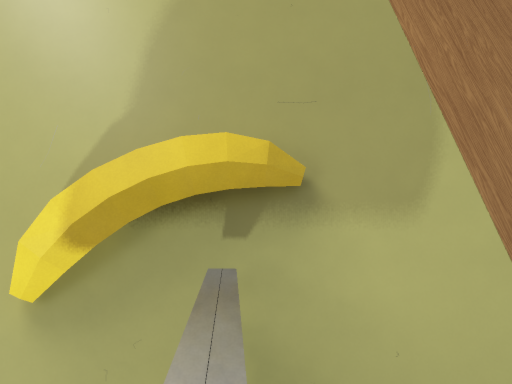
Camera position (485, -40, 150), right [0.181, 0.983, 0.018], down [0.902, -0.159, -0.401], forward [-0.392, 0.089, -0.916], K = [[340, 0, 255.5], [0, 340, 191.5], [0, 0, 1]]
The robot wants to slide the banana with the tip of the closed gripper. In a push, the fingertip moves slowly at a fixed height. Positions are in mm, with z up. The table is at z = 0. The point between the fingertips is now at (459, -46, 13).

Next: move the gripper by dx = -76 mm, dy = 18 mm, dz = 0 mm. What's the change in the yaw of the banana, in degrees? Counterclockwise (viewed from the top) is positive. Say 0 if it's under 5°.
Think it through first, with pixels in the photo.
The push goes from (222, 275) to (236, 113).
In the photo, it goes mostly up.
The center of mass is at (155, 188).
The push's line passes right of the center of mass.
Pushing up, right of the center of mass, turns it counterclockwise.
Answer: 33

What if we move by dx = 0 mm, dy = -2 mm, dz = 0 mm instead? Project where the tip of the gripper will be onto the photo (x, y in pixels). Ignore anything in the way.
(218, 276)

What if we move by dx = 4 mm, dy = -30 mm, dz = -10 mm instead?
(154, 301)
